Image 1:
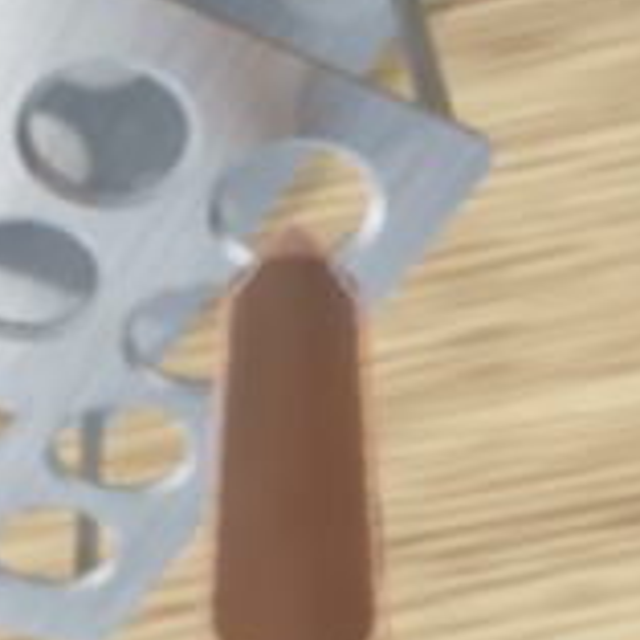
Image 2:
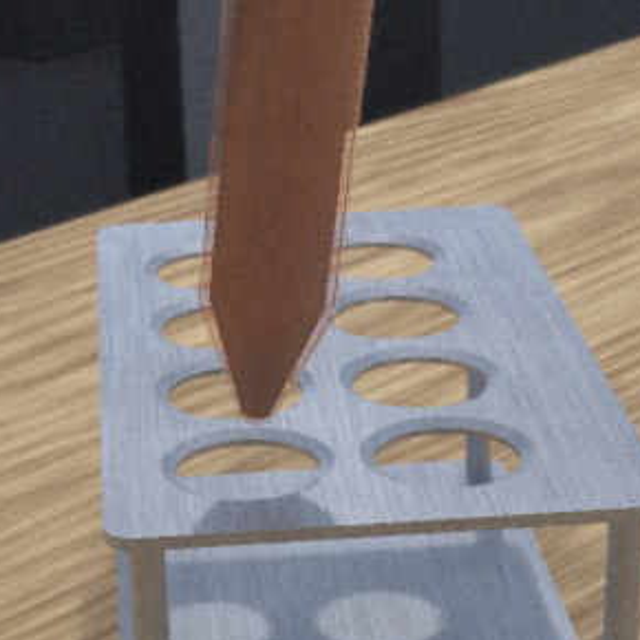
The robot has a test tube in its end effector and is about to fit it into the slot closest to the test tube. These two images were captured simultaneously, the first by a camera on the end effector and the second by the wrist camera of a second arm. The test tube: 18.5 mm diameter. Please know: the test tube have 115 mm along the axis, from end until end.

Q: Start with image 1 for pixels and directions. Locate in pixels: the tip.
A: (293, 238)
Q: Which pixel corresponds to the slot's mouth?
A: (296, 210)
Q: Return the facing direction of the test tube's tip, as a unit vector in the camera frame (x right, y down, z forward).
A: [0.00, -0.57, 0.82]
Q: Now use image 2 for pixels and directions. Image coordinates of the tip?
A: (255, 417)
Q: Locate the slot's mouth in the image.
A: (247, 462)
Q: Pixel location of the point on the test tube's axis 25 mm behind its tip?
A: (272, 247)
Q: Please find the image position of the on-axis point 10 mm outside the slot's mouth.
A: (245, 396)
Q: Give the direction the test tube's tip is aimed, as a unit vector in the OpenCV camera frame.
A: [-0.09, 0.86, 0.50]
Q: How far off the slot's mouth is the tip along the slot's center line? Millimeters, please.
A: 7 mm
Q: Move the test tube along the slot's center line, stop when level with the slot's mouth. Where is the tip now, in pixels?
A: (256, 462)
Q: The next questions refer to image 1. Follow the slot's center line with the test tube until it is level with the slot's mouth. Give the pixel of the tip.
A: (289, 205)
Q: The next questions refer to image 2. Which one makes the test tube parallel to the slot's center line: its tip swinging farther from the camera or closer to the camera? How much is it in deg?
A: 2.7° closer
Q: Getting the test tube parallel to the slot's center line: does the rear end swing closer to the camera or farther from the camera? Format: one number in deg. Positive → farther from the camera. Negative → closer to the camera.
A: +2.7
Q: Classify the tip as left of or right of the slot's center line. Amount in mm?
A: 1 mm right
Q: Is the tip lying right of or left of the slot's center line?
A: Right
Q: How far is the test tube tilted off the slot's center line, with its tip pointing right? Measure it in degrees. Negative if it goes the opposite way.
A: -7.2
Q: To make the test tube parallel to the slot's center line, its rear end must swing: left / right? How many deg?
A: 7.2° left
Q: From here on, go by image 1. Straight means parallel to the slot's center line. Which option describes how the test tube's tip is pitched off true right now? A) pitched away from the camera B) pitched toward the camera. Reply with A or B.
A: A
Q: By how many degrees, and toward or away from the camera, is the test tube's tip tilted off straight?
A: 6.6 degrees, away from the camera.
